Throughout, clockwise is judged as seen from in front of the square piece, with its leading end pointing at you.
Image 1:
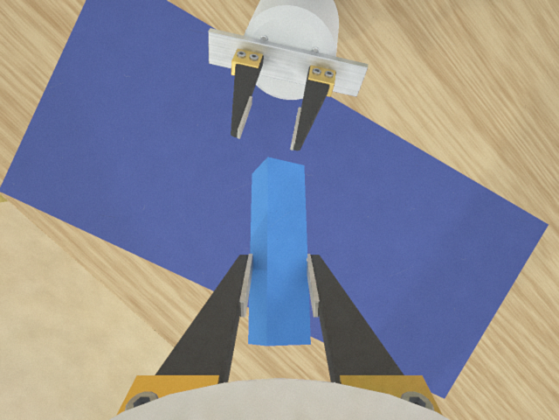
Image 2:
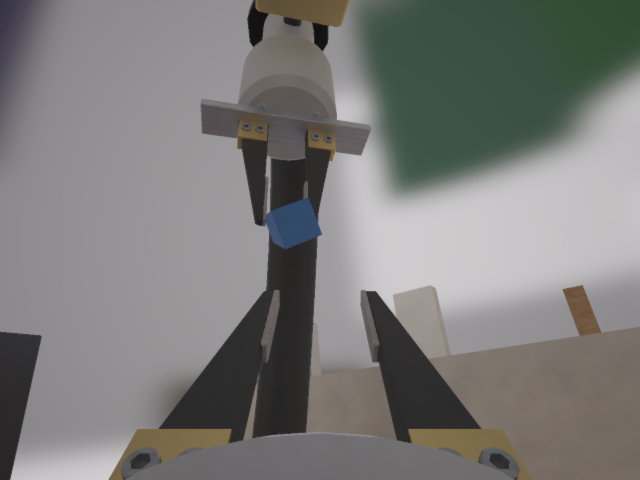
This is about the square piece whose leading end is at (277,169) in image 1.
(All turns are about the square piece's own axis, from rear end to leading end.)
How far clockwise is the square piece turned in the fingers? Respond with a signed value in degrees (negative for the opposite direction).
-26
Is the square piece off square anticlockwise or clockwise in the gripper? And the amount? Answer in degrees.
26° anticlockwise
